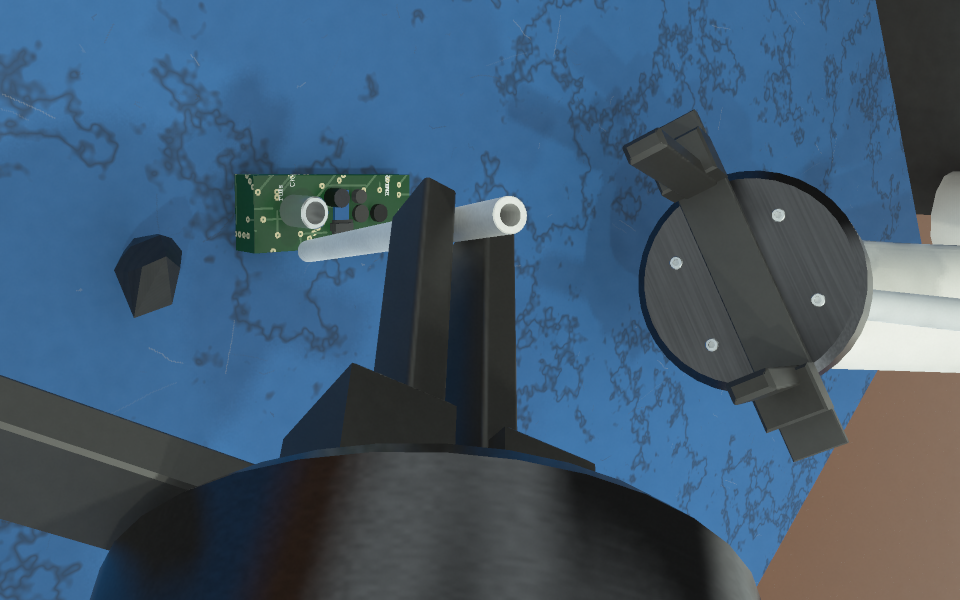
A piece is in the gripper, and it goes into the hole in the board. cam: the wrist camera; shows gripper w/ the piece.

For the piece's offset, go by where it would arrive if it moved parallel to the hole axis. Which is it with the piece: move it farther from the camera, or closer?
Move it farther from the camera, 4.3 mm.

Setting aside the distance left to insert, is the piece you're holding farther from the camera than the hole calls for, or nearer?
Nearer

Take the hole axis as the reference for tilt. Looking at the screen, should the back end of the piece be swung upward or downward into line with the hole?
downward

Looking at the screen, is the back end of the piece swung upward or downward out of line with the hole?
upward

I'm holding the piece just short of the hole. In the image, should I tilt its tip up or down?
Up

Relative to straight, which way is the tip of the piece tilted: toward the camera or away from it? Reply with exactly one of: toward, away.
away

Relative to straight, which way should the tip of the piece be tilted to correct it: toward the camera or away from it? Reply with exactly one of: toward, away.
toward

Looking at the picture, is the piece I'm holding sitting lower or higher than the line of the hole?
lower

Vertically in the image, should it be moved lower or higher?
Higher
